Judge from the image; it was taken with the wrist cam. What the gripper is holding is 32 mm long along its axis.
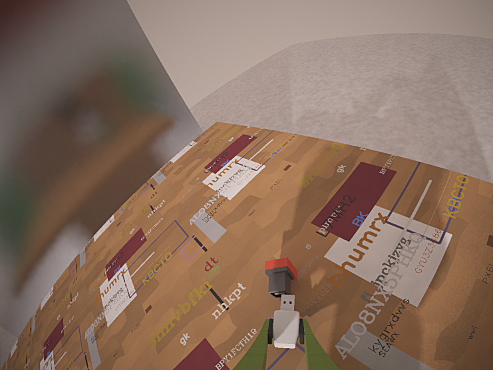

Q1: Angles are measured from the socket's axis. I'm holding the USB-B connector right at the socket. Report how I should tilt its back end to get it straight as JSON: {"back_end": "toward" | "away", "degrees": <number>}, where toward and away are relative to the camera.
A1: {"back_end": "away", "degrees": 7}
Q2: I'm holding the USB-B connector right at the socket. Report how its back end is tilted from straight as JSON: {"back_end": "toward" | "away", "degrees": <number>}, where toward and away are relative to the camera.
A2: {"back_end": "toward", "degrees": 7}
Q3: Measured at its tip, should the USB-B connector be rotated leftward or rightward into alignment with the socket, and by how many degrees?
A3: Leftward, 3°
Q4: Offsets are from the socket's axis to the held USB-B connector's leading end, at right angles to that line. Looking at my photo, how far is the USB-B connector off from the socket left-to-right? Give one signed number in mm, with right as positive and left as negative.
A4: +5 mm
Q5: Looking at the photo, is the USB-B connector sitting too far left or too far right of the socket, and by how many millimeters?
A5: Too far right, 5 mm
